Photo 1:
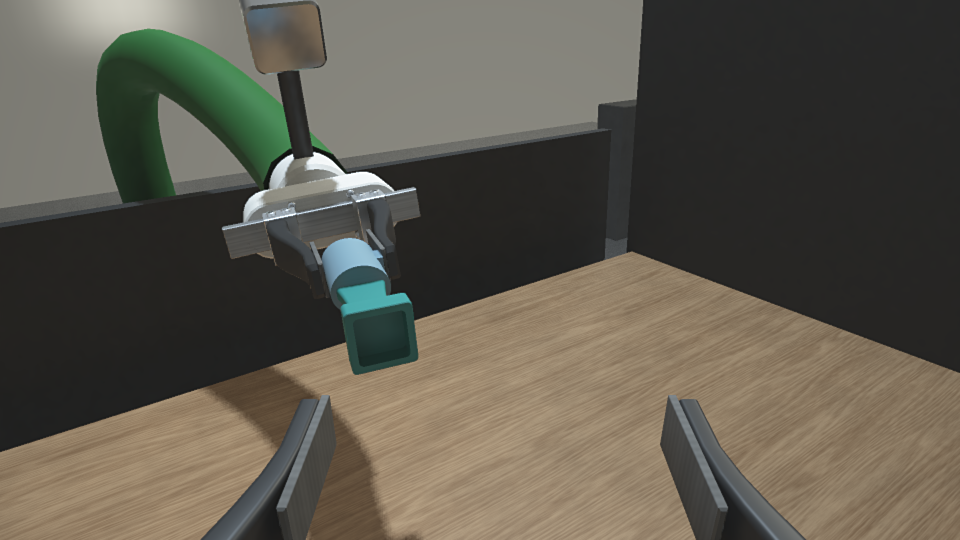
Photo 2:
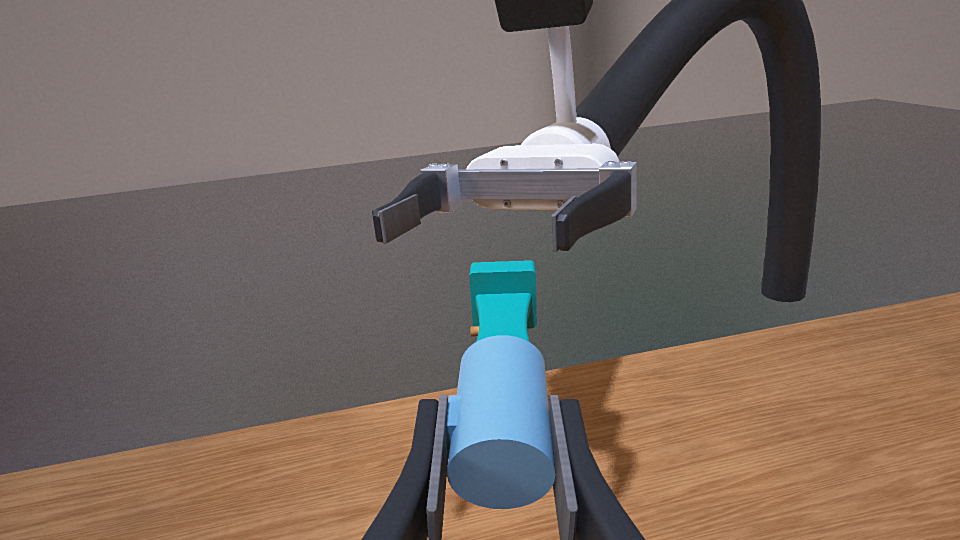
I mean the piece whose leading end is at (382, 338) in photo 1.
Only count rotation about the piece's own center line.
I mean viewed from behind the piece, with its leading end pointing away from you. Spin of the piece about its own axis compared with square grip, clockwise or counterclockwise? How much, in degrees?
3 deg counterclockwise
